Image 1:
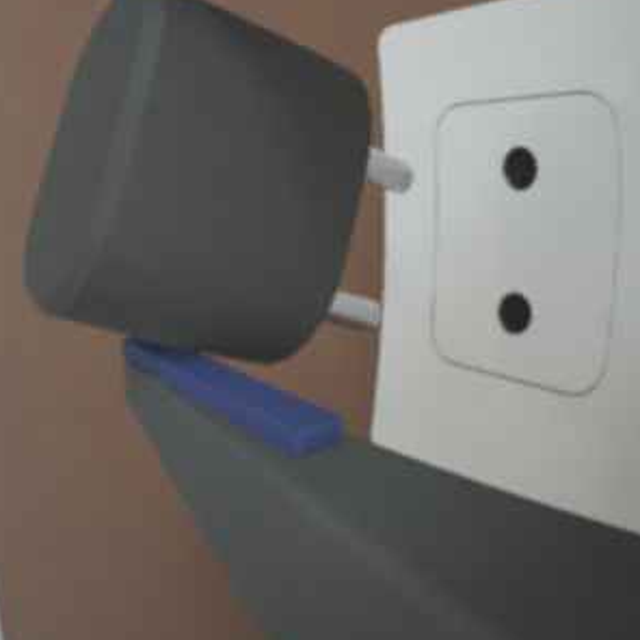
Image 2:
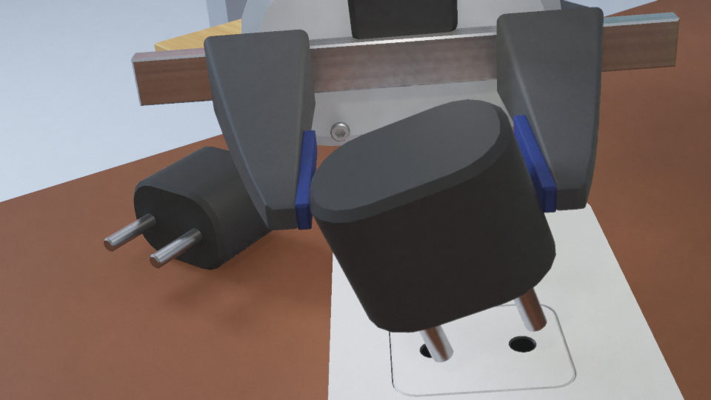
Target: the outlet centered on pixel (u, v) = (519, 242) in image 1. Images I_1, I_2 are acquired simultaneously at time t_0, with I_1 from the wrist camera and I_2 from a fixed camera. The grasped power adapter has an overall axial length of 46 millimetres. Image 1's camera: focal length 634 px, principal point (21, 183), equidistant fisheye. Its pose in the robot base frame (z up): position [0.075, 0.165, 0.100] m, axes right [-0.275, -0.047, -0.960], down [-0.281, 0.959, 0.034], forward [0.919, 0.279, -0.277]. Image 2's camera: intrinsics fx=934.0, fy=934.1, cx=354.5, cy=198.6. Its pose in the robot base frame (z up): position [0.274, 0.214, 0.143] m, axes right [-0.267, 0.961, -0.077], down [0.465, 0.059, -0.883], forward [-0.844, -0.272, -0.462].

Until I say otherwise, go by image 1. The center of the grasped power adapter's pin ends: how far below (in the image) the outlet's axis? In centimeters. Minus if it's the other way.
-0.22
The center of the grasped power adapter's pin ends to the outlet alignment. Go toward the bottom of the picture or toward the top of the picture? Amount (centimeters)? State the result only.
0.22 cm down
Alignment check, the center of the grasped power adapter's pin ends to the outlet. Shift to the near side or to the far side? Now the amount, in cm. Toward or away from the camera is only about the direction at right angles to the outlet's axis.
1.39 cm to the near side
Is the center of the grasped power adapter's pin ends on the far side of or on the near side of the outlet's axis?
Far side
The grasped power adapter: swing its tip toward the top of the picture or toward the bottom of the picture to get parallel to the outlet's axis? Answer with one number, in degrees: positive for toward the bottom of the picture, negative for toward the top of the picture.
-19.3
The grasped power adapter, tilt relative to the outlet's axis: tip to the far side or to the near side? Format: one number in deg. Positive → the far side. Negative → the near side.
-1.0
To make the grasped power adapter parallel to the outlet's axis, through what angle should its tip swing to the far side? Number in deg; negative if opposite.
1.0
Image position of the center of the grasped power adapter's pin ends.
(389, 248)
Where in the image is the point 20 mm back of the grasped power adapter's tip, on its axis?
(277, 207)
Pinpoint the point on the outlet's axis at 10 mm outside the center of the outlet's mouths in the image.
(481, 249)
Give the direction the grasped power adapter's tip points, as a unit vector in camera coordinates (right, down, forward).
[0.94, 0.29, 0.18]
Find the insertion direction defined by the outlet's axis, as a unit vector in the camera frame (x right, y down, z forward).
[0.96, -0.03, 0.28]
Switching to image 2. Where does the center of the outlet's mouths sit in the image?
(477, 346)
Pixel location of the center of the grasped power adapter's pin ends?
(489, 340)
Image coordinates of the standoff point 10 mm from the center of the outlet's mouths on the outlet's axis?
(477, 308)
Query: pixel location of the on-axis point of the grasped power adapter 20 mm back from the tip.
(455, 264)
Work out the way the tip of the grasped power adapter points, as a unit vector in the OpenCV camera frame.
[0.39, 0.77, 0.50]
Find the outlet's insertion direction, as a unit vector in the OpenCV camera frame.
[0.08, 0.88, 0.46]
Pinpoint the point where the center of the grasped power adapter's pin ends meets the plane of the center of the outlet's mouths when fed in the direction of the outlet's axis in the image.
(490, 389)
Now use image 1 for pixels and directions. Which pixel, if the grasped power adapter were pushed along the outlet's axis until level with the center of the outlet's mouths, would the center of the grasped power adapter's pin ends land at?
(439, 240)
